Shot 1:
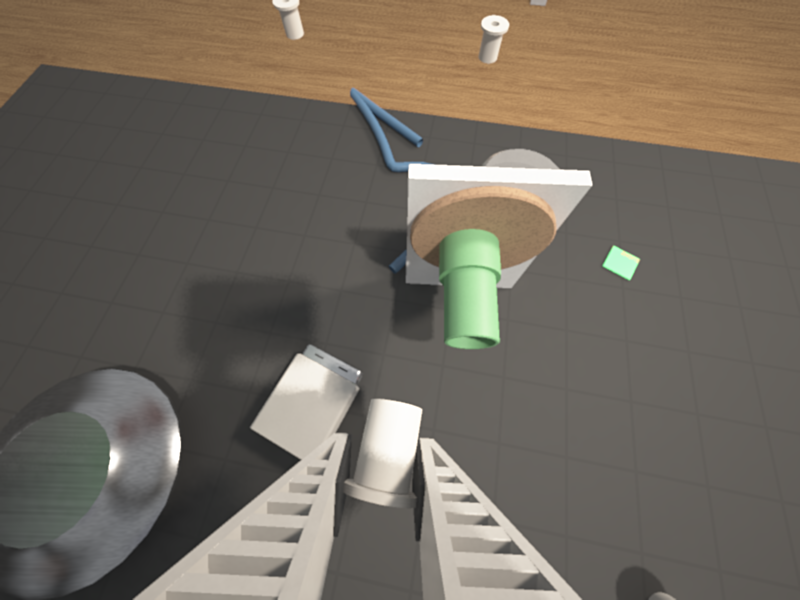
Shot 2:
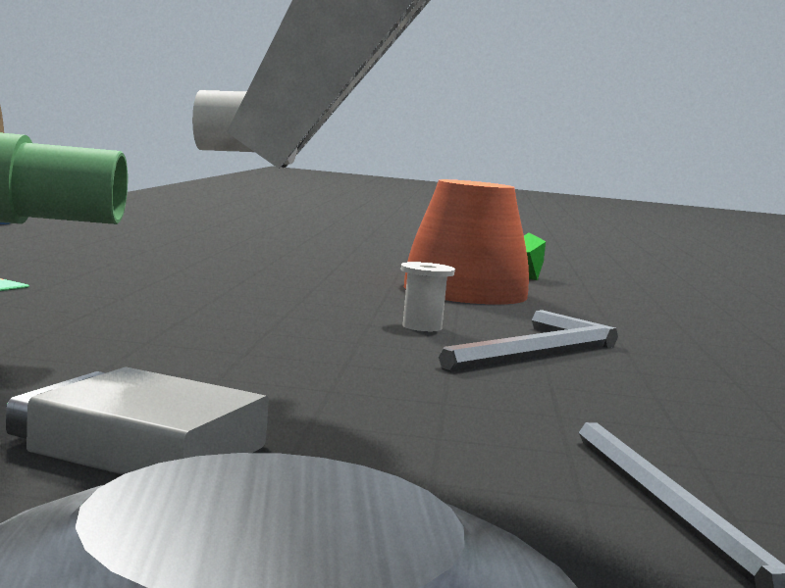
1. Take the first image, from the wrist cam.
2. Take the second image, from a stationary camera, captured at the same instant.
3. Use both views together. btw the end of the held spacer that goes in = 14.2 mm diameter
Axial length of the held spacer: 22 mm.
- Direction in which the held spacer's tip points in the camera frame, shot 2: [-1.00, -0.05, 0.08]
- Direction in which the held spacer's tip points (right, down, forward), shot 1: [0.19, -0.89, 0.41]
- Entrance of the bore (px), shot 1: (471, 342)
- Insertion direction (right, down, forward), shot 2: [-0.99, -0.08, -0.06]
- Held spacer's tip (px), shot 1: (396, 405)
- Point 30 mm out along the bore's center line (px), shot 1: (473, 433)
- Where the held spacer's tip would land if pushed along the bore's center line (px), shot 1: (401, 322)
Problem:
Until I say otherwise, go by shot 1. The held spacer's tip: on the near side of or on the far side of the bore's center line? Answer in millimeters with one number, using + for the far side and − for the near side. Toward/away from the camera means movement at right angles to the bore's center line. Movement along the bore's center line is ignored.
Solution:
-23
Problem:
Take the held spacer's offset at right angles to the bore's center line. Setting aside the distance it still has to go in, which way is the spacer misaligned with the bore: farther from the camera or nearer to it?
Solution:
Nearer
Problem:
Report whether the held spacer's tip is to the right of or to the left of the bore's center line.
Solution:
Left
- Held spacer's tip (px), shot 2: (200, 120)
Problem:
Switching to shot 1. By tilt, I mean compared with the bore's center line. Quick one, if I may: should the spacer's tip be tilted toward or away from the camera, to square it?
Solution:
Toward
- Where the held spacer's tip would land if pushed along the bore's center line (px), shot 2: (100, 111)
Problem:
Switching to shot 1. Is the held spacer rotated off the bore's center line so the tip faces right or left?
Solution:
Right
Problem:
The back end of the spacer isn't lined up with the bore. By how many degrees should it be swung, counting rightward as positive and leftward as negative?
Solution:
+7°
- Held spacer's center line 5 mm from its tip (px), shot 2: (221, 121)
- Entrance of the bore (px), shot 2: (120, 187)
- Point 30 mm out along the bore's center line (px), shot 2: (233, 197)
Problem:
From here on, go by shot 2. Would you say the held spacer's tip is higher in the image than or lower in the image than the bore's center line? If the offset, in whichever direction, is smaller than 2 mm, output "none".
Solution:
Higher
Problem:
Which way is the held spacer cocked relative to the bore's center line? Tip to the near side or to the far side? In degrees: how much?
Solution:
Far side, 8°
